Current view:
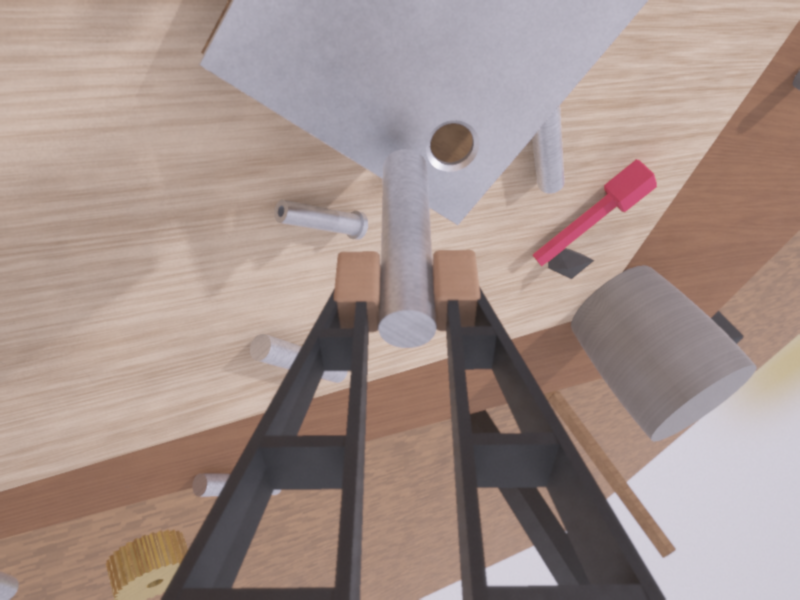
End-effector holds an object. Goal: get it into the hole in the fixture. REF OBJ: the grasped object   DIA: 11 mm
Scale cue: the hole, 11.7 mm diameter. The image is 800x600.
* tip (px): [405, 168]
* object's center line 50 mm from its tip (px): [407, 317]
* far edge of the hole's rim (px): [458, 166]
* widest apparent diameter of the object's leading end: 44 px
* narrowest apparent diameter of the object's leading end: 37 px
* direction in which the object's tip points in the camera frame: [0.00, -0.72, 0.69]
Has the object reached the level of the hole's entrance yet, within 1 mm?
no
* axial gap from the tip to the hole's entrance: 9.8 mm
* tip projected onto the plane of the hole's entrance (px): [401, 152]
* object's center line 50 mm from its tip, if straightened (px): [431, 282]
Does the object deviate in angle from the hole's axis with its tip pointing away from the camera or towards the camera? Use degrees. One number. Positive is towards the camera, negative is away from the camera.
8.3
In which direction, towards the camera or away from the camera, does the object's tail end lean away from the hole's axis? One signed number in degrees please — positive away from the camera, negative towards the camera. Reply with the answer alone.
8.3
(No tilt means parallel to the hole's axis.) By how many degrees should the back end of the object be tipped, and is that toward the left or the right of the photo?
7.8°, toward the right.
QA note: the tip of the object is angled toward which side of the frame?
Right
